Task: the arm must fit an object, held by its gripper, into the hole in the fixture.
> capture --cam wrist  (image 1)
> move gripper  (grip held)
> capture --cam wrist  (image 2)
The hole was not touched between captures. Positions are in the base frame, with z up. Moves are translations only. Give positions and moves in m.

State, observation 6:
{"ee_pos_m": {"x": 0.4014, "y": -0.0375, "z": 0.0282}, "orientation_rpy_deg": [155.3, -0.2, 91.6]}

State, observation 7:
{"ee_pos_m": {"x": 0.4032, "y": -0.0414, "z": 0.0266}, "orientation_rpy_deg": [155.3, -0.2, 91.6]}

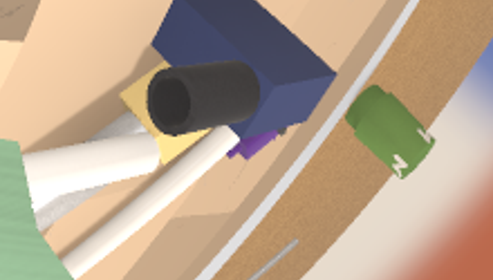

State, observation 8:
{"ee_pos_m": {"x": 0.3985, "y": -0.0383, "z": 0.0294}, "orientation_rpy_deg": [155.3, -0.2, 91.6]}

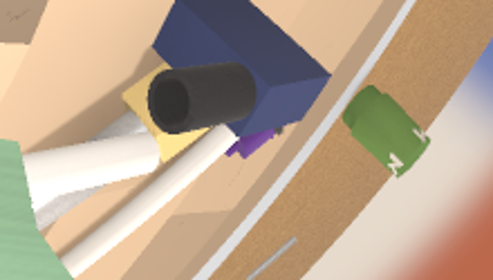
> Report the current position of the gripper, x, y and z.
{"x": 0.3985, "y": -0.0383, "z": 0.0294}
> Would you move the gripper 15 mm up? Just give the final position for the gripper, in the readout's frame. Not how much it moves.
{"x": 0.3985, "y": -0.0383, "z": 0.0444}
